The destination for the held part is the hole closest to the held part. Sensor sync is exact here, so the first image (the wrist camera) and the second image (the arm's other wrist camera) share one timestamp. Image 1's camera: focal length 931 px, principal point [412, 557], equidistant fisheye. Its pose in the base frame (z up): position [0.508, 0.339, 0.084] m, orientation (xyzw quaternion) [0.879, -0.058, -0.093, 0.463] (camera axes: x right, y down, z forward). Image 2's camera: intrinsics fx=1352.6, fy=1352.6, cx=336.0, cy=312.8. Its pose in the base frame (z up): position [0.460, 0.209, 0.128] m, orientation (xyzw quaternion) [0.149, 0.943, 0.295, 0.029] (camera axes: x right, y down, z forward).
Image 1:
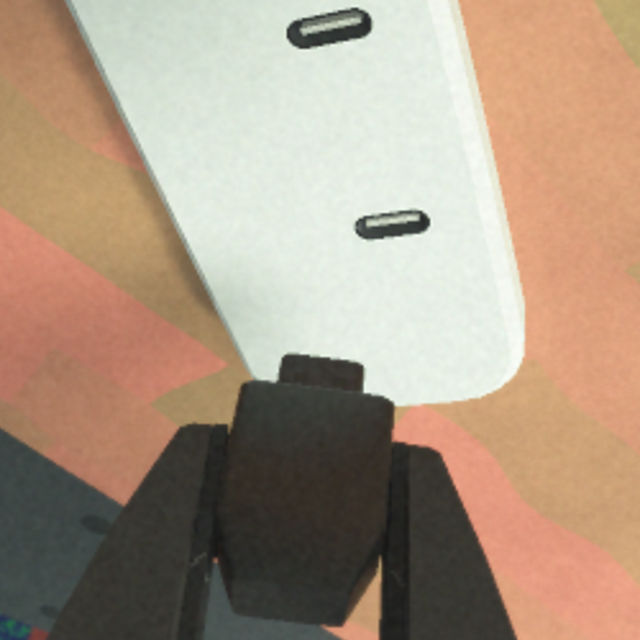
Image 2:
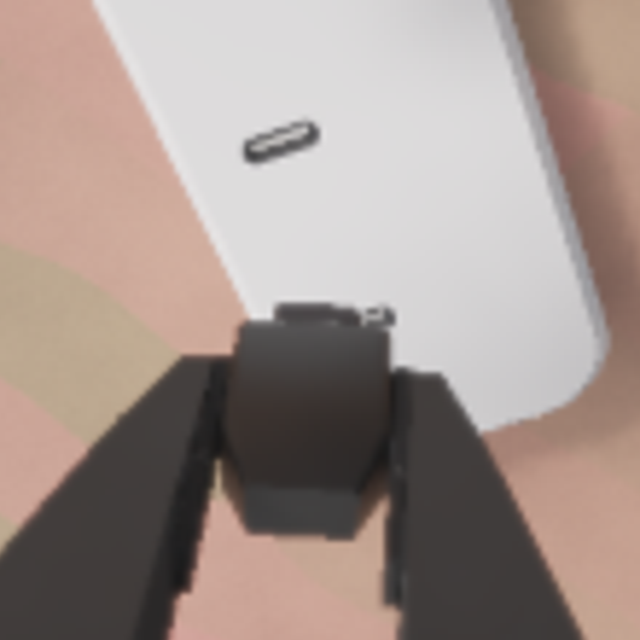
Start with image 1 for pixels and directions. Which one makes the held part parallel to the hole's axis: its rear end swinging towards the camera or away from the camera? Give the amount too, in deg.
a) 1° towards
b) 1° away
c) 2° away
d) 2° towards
c
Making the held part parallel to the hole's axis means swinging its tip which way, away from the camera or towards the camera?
Towards
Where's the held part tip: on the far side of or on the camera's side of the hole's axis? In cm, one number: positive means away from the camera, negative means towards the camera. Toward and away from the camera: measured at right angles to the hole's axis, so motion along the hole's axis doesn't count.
-0.30
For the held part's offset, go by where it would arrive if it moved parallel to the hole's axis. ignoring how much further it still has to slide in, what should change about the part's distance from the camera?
make it farther
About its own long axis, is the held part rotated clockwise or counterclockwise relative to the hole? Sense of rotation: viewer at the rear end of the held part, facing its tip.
Clockwise
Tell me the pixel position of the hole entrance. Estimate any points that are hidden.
[391, 224]
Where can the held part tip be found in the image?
[323, 364]
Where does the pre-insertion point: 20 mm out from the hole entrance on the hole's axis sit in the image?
[368, 333]
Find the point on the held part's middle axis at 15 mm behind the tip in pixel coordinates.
[305, 483]
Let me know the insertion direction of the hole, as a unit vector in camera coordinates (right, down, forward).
[0.11, -0.83, 0.55]
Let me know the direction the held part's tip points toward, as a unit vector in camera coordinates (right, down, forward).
[0.04, -0.82, 0.57]
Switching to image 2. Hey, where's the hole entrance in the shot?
[280, 142]
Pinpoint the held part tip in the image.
[316, 312]
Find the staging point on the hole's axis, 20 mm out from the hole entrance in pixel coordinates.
[280, 235]
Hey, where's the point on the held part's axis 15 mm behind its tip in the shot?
[308, 413]
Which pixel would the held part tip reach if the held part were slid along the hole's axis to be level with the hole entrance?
[311, 168]
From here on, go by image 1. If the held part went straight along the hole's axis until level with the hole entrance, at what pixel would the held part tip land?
[366, 198]
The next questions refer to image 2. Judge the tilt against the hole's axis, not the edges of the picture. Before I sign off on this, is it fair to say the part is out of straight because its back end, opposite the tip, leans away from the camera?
Yes
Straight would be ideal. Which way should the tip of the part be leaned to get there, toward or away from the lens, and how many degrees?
Away from the lens, 2°
